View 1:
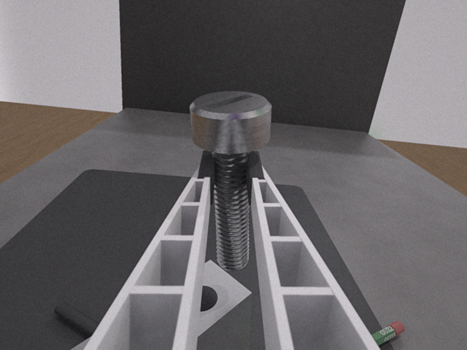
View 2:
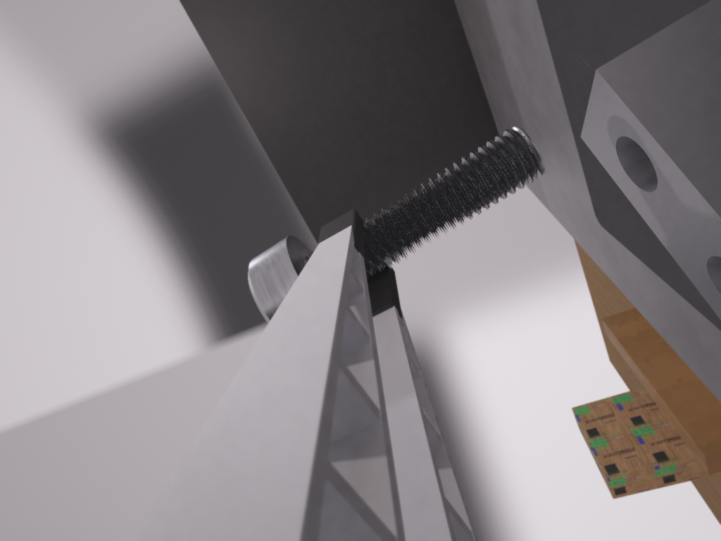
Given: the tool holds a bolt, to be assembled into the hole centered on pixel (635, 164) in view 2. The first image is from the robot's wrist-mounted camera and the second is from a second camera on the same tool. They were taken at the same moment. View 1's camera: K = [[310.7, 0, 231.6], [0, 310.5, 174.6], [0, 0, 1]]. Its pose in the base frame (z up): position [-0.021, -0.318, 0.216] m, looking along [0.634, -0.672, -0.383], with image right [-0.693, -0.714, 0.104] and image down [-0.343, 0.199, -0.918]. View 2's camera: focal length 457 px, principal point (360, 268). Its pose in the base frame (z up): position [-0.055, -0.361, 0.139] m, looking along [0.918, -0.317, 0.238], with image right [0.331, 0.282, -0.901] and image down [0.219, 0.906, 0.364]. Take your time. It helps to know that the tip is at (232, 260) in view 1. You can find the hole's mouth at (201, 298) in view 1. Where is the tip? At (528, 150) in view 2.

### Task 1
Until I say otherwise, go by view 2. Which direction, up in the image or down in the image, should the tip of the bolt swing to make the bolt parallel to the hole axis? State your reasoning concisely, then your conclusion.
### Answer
Tip at (528, 150)
50 mm back along its center line: (368, 249)
If it were straight, that would be at (366, 244)
The difference has a component of 5.4 px down in the image
At about 3.53 px/mm, that's 5.4 / 3.53 = 1.5 mm
Its rear end leans asin(1.5 / 50) = 2° that way, so its tip points up in the image
Answer: Down
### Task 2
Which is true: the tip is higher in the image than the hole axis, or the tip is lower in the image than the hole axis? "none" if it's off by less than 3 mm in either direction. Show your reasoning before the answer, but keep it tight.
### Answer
Tip at (528, 150), hole at (635, 164)
Gap along the axis ≈ 21.0 mm
Pushed straight in, it lands at (604, 106)
Its miss has a component of 65.9 px up in the image
Scale that way ≈ 3.91 px/mm
Offset = 65.9 / 3.91 = 16.9 mm
Answer: Higher
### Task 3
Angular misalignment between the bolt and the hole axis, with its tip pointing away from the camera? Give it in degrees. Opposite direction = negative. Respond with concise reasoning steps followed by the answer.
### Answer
Tip at (528, 150)
50 mm back along its center line: (368, 249)
If it were straight, that would be at (366, 244)
The difference has a component of 0.9 px closer to the camera
At about 0.59 px/mm, that's 0.9 / 0.59 = 1.5 mm
Its rear end leans asin(1.5 / 50) = 2° that way, so its tip points farther from the camera
Answer: 2
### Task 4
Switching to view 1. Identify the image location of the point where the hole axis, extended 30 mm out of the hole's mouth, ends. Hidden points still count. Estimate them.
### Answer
(199, 254)
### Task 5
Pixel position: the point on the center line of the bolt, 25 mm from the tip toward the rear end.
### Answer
(232, 220)
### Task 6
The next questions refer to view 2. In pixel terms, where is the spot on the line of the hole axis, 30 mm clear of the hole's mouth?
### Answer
(528, 223)
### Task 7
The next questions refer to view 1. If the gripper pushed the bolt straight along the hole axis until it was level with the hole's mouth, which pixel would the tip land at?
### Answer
(232, 289)
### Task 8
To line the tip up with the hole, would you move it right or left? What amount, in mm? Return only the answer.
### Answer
16.3 mm left
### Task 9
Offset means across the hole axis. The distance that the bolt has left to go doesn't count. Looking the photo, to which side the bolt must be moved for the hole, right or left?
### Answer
Left
